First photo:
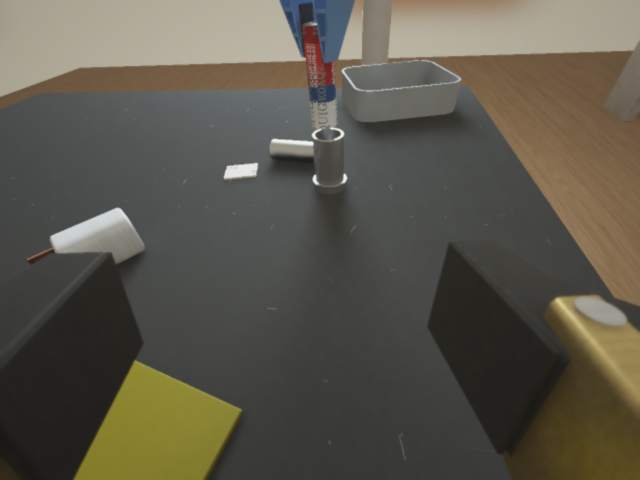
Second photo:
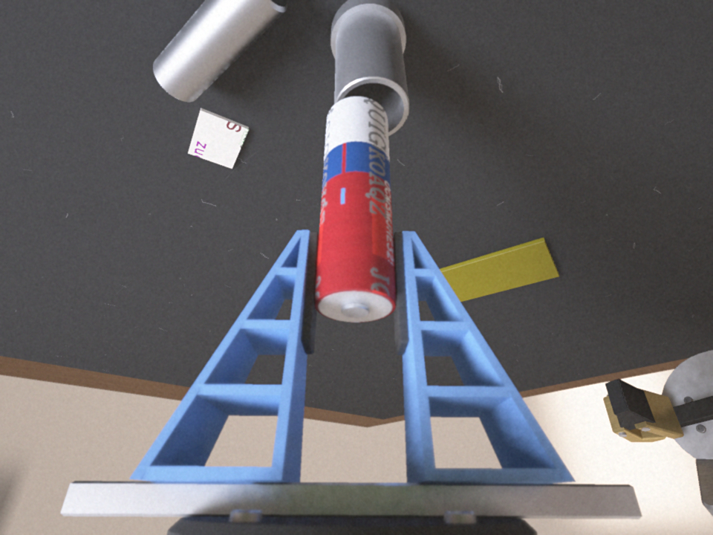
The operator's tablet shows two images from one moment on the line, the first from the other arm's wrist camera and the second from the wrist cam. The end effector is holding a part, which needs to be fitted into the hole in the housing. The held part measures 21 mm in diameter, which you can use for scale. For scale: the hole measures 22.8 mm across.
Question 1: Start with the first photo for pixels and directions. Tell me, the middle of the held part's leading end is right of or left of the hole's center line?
left
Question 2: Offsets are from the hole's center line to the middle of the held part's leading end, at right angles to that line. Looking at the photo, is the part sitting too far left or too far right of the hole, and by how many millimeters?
Too far left, 2.4 mm
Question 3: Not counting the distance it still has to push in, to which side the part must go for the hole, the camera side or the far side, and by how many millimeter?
To the camera side, 4.8 mm.
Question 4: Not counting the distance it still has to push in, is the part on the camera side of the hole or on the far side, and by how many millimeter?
On the far side, 4.8 mm.
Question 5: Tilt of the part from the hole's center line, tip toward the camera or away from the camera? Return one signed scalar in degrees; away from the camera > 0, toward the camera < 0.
-1
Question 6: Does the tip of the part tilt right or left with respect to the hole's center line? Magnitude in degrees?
right, 1 degree
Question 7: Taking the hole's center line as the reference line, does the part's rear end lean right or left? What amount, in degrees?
left, 1 degree
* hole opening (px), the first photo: [328, 134]
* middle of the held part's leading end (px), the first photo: [324, 124]
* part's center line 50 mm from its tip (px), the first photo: [319, 56]
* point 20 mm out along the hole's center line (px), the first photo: [327, 109]
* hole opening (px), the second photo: [371, 111]
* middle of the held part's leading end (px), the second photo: [357, 122]
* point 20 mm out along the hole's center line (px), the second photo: [374, 151]
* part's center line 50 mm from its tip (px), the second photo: [356, 243]
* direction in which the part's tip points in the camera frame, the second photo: [0.00, -0.86, 0.50]
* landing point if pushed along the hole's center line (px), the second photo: [357, 110]
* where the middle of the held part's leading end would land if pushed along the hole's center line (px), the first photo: [325, 132]
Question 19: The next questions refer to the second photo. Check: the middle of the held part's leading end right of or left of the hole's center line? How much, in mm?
left, 5.3 mm
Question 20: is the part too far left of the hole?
yes
